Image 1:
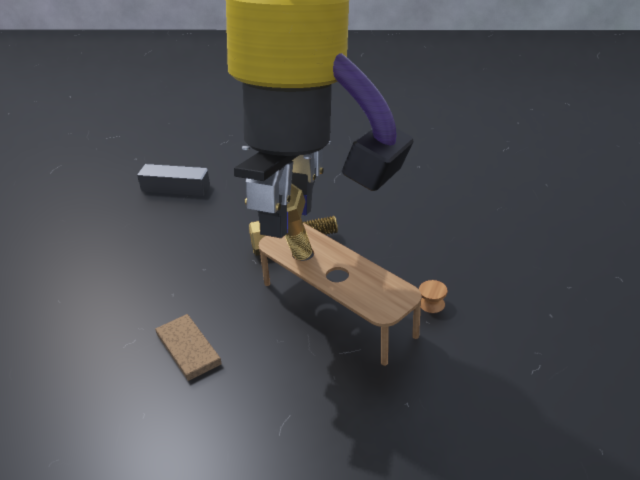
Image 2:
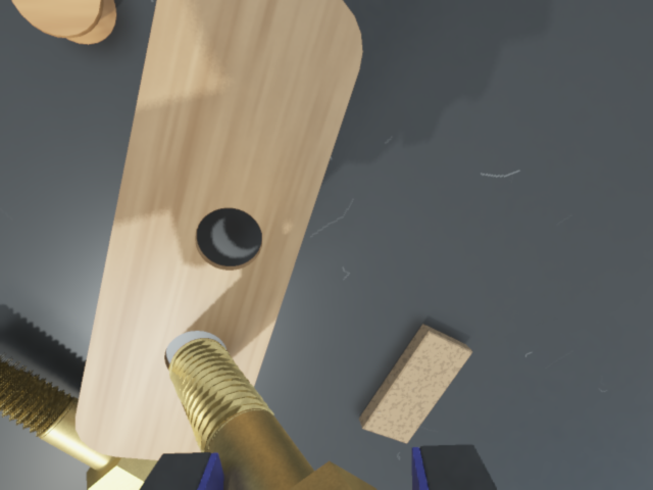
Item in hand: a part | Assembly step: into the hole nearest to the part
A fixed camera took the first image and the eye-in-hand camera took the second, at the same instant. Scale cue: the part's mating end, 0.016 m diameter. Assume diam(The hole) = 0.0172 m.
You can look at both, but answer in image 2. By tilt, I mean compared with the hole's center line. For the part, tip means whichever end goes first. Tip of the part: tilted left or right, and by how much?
Left by 19.9°
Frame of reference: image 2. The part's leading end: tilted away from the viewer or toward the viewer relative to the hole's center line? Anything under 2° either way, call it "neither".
away
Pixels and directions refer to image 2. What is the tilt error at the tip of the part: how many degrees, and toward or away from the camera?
8.8° away from the camera
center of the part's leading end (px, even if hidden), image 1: [302, 251]
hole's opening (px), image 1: [303, 253]
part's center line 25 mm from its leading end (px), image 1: [295, 234]
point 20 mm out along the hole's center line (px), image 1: [301, 232]
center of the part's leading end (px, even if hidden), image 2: [198, 362]
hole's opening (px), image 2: [196, 357]
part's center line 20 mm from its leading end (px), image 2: [221, 402]
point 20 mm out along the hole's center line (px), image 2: [186, 406]
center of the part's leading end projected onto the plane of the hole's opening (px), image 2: [199, 357]
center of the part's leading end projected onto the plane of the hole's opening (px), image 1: [302, 254]
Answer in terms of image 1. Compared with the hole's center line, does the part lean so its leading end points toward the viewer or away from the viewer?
away
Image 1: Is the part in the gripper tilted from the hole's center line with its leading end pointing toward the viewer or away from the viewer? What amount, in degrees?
20.1° away
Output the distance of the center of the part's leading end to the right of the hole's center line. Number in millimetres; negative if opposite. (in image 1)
0
